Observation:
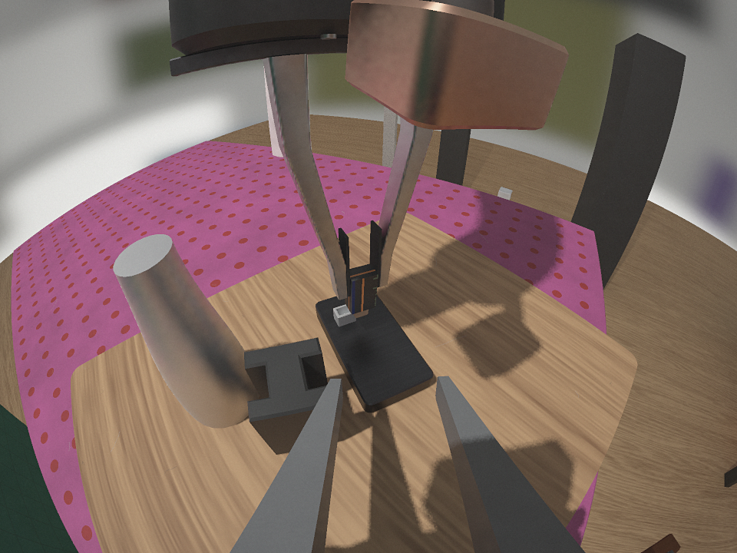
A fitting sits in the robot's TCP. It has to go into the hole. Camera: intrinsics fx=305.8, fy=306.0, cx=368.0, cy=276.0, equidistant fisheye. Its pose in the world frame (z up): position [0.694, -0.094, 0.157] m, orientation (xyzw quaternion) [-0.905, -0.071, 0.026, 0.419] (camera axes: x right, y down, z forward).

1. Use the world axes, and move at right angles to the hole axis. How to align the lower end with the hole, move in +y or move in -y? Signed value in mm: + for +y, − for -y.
5.4
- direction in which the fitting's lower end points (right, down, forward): [-0.04, 0.77, 0.63]
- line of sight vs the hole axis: 43°
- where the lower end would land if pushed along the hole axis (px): (360, 318)
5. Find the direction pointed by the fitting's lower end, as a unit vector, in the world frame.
[-0.03, -0.02, -1.00]
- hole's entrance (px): (344, 309)
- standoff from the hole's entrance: 3.9 mm
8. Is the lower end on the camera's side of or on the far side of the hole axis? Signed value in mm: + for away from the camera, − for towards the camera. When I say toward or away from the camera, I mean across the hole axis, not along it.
-7.6
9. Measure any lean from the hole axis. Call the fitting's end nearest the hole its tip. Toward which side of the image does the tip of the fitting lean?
Left
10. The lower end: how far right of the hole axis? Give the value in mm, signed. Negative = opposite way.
9.2
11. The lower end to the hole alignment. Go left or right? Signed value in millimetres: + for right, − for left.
-9.2
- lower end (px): (359, 314)
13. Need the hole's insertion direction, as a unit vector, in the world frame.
[0.00, 0.00, -1.00]
